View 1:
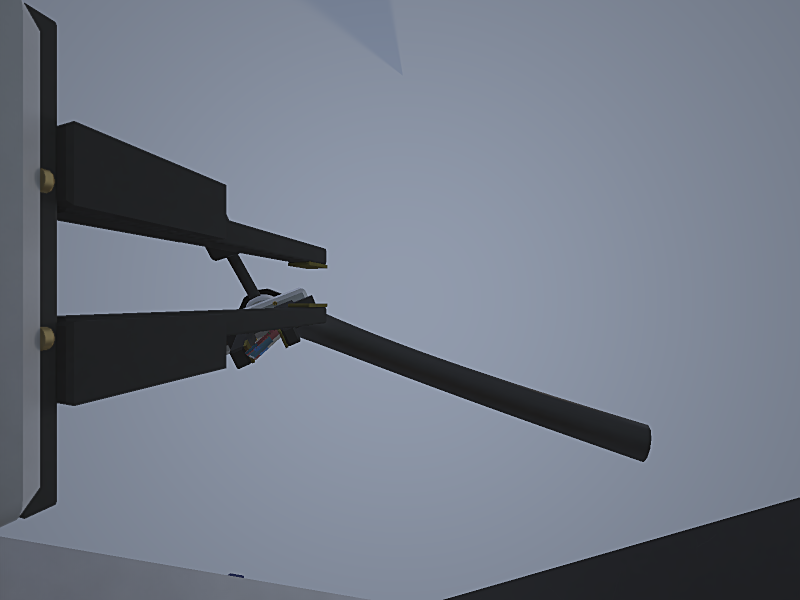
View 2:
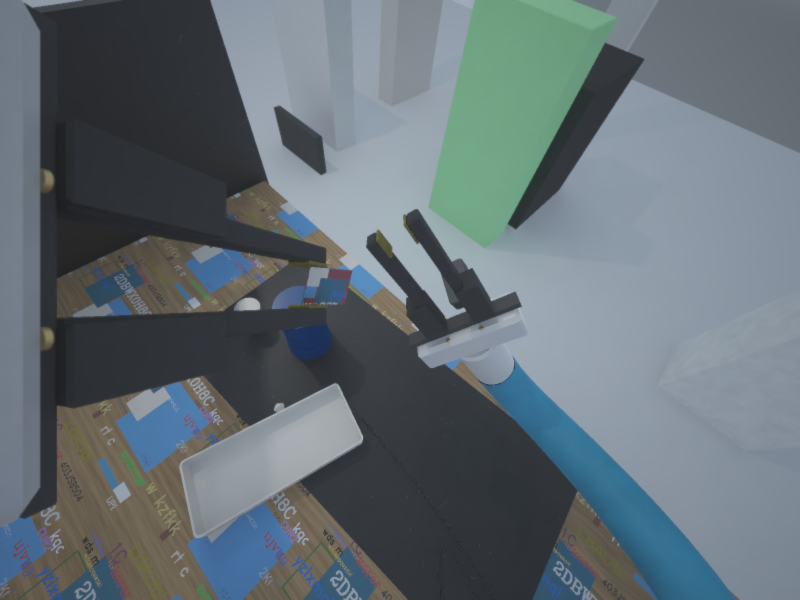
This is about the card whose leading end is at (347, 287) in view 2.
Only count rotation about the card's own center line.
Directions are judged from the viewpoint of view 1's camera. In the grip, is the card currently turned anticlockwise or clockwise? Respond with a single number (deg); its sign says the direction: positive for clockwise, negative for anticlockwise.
-21

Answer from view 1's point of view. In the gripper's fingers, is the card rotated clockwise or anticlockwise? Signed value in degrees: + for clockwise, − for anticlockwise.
-21

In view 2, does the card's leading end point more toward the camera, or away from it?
away

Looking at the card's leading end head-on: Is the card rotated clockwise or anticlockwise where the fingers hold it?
anticlockwise
